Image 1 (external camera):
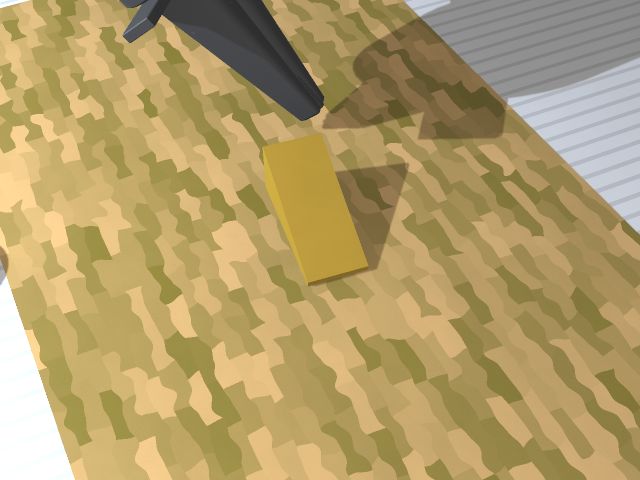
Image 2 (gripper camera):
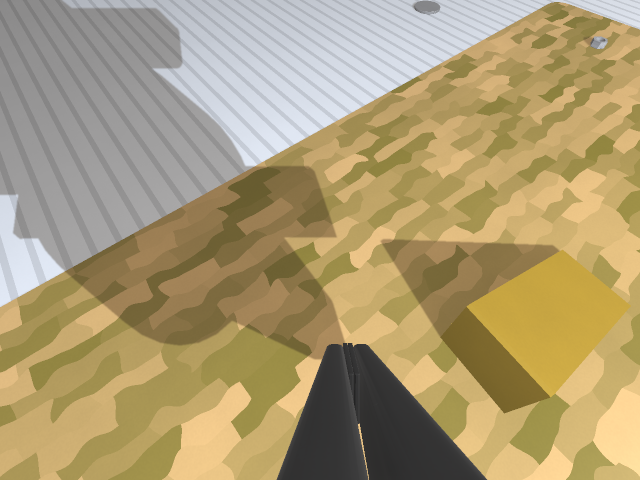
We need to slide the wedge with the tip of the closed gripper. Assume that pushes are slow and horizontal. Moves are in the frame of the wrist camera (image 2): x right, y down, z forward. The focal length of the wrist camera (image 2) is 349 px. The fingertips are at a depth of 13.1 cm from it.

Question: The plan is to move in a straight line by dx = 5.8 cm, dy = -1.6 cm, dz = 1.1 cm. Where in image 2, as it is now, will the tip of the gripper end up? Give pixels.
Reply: [489, 314]

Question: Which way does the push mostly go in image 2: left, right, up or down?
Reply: right

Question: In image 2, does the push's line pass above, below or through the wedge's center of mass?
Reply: Above it

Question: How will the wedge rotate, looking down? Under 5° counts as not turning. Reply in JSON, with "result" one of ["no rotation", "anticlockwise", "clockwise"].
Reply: {"result": "clockwise"}
